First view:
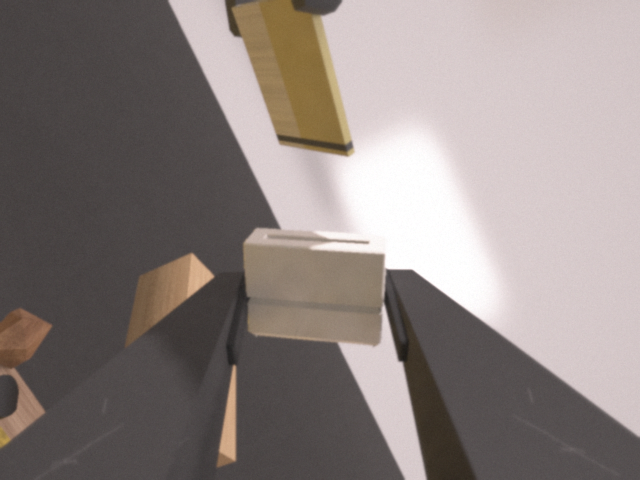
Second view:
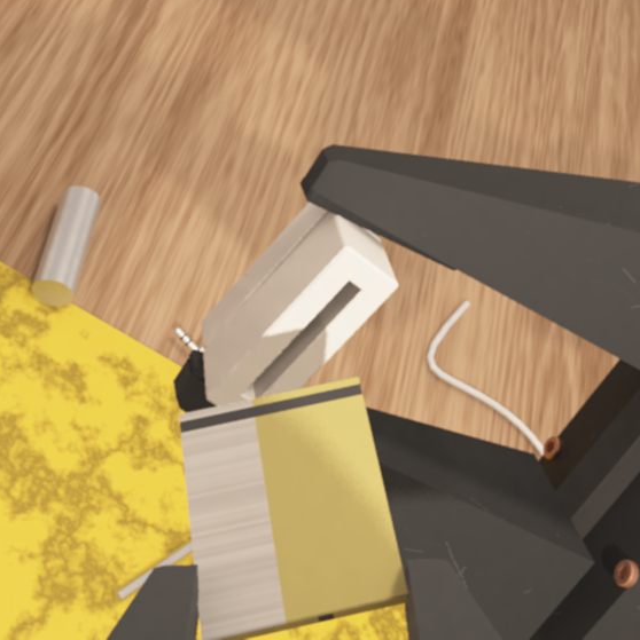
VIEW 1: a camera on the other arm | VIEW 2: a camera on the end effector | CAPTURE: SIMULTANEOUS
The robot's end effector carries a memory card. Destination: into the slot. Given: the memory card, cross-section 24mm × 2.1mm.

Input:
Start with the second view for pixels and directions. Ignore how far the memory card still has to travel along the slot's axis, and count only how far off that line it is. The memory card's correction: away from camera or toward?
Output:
Away from the camera.

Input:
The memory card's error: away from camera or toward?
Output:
Toward the camera.

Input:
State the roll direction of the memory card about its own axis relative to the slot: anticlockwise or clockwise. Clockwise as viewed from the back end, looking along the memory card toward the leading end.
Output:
clockwise

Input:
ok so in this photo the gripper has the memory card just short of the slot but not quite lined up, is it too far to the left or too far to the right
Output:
too far to the left

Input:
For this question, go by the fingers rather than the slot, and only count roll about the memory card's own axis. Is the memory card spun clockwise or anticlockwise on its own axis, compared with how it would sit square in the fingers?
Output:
anticlockwise

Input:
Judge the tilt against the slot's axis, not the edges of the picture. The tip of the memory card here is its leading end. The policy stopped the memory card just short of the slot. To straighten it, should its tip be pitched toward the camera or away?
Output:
Its tip should be pitched away from the camera.

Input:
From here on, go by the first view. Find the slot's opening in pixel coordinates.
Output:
[316, 239]

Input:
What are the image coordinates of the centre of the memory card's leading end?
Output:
[314, 148]

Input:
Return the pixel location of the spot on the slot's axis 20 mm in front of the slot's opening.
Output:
[316, 153]

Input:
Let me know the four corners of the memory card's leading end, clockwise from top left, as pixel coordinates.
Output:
[279, 145], [285, 141], [355, 153], [348, 157]

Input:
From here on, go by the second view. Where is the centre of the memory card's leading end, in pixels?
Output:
[270, 399]

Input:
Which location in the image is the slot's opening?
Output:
[301, 343]

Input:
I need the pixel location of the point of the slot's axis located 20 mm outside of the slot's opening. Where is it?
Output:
[317, 417]

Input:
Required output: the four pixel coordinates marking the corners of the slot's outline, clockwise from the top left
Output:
[349, 280], [362, 290], [255, 403], [242, 394]

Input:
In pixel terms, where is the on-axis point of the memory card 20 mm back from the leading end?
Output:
[291, 530]

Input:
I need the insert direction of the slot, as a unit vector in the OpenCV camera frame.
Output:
[-0.18, -0.46, 0.87]

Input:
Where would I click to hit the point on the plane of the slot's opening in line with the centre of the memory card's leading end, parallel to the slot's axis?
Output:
[259, 326]

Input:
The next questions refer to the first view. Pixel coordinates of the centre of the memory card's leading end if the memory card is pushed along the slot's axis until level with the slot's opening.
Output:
[314, 228]
